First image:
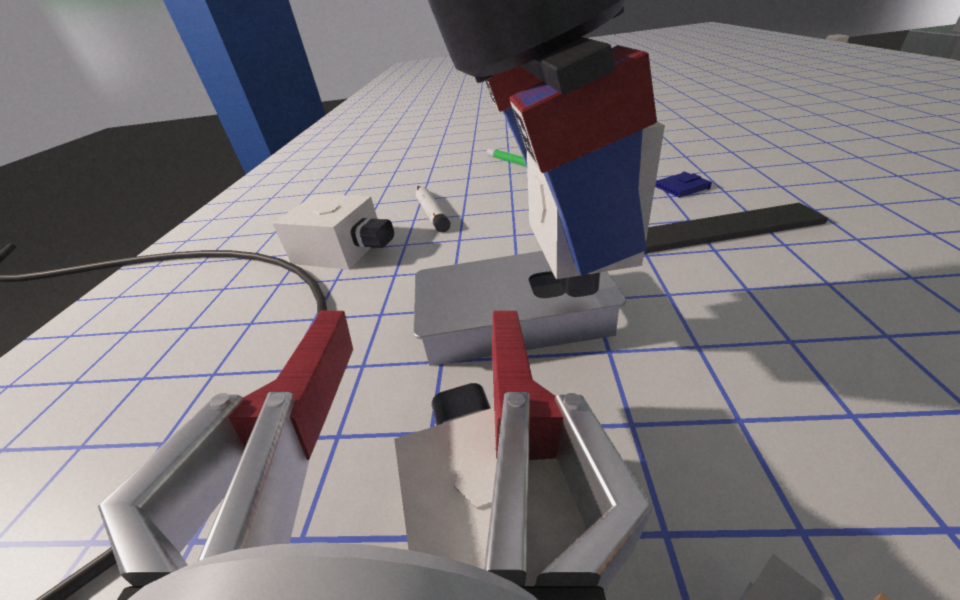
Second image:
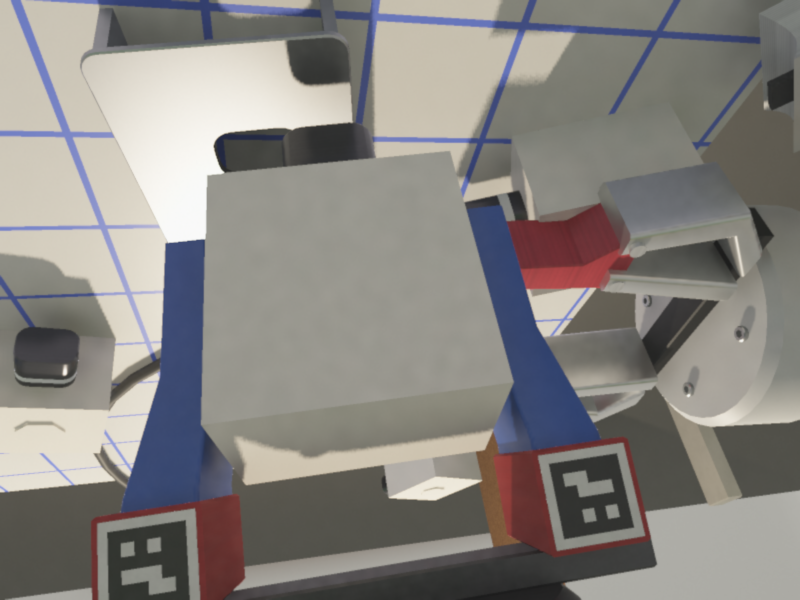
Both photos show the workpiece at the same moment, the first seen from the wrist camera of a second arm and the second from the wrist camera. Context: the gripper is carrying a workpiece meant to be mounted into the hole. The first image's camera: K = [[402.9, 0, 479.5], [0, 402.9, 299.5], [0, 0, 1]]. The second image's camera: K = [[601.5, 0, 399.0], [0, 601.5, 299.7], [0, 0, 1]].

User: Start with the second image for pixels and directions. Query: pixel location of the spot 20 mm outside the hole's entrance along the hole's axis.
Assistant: [263, 214]
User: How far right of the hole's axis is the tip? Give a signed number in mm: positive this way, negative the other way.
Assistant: 16.5
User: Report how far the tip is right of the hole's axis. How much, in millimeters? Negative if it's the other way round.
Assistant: 16.5
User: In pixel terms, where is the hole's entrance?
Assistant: [260, 154]
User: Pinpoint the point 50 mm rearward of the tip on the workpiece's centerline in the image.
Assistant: [351, 331]
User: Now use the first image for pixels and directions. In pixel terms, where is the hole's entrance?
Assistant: [547, 284]
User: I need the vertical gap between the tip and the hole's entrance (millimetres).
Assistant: 10.5 mm
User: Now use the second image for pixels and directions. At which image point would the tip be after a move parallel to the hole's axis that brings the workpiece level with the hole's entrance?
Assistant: [324, 117]
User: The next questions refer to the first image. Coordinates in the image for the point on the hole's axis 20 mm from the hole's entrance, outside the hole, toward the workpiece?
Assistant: [546, 250]
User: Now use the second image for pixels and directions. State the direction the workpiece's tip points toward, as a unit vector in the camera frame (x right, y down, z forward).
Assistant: [-0.15, -0.84, 0.52]
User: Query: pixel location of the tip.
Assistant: [328, 148]
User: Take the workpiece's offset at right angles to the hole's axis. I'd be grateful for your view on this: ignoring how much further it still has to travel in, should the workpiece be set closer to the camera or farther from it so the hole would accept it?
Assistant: farther
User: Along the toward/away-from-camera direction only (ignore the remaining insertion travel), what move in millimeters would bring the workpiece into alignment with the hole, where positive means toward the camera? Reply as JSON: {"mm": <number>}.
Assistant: {"mm": -11.1}
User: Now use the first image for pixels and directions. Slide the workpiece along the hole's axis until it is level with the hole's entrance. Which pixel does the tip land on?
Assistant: [576, 301]
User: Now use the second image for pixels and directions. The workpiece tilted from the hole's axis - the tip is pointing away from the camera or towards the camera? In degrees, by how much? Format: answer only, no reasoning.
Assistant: Away, 0.5°
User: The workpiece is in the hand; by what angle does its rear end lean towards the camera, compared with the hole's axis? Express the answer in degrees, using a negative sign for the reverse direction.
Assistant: 0.5
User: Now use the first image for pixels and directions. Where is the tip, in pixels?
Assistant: [577, 283]
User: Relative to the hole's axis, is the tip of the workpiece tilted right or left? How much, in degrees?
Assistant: Left, 0.4°
